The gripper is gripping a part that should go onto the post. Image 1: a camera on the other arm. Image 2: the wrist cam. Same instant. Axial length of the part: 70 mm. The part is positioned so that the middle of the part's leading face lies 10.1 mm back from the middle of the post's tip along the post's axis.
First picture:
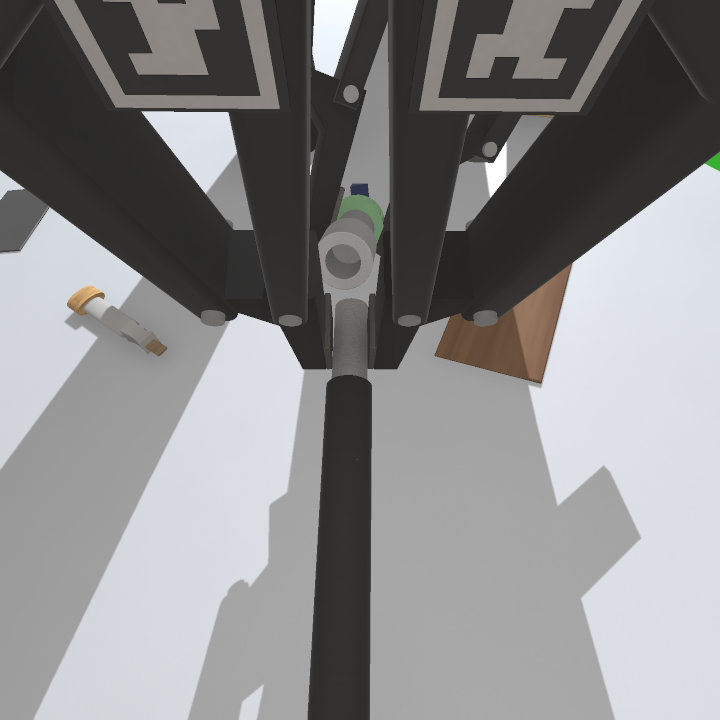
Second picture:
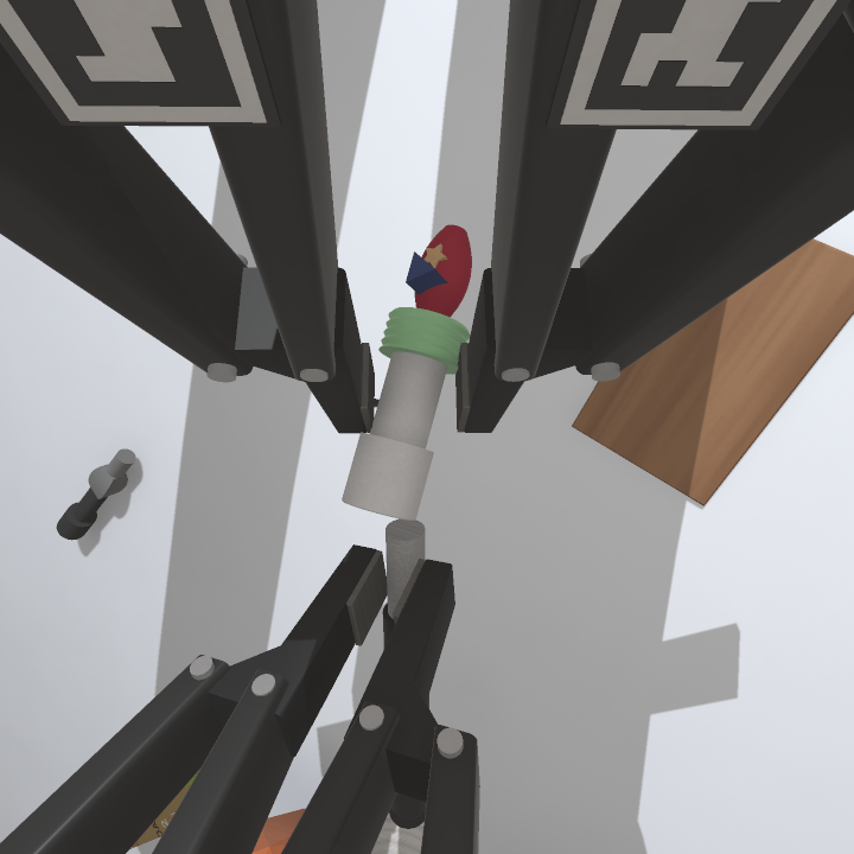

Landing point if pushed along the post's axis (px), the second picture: [379, 546]
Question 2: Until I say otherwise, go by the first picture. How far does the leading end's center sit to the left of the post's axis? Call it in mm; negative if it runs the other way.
+3.1
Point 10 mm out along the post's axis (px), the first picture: [352, 281]
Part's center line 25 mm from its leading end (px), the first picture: [352, 237]
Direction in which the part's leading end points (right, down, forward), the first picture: [-0.09, 0.51, -0.86]
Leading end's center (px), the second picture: [378, 510]
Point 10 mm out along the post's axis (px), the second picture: [404, 494]
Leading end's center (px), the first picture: [343, 261]
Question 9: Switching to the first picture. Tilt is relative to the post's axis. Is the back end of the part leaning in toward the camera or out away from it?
away
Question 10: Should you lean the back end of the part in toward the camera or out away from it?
toward
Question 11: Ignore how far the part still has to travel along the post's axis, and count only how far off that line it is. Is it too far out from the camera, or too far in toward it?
Too far in toward the camera, 9.1 mm.
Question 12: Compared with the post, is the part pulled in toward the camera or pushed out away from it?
Pulled in
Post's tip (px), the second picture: [405, 529]
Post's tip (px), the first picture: [351, 307]
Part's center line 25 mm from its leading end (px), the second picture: [407, 407]
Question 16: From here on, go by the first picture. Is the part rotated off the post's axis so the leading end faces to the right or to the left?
Left
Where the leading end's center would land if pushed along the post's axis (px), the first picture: [341, 289]
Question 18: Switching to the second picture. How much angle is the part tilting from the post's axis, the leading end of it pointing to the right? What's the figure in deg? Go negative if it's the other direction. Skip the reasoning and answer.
-17
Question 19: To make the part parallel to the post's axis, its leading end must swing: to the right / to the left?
Right
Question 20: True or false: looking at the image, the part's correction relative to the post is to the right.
True
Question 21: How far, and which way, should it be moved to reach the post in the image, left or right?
6.3 mm right
